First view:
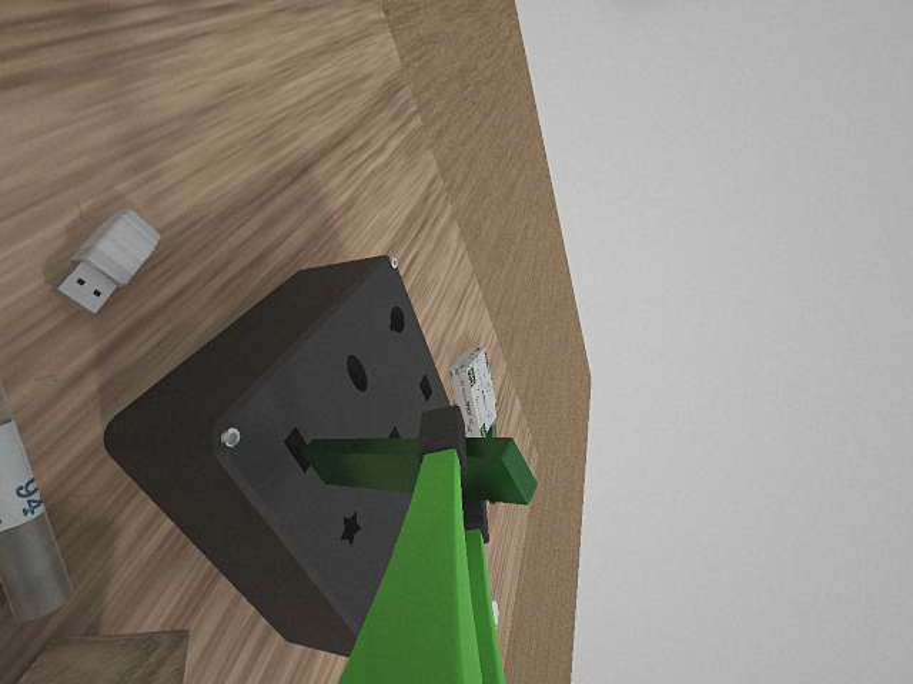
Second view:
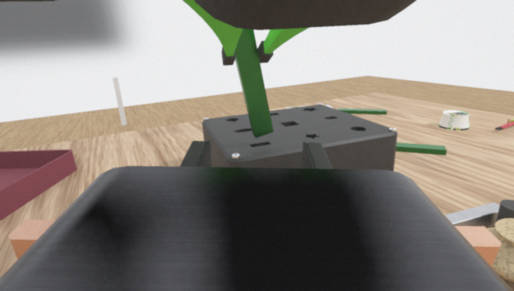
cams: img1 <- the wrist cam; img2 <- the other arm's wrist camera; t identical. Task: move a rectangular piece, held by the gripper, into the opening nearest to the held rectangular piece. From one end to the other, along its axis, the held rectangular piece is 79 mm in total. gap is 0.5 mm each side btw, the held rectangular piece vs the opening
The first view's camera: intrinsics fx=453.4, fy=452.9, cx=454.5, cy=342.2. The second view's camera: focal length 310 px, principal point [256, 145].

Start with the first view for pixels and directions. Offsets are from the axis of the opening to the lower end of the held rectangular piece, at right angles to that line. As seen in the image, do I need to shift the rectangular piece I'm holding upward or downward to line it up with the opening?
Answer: upward
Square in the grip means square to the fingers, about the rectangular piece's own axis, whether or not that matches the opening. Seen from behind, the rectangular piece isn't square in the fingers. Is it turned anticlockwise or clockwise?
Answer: anticlockwise
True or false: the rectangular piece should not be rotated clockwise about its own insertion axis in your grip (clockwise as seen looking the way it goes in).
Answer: False
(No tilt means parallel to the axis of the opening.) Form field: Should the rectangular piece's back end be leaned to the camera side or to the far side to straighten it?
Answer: The back end should be leaned 16.6° to the far side.
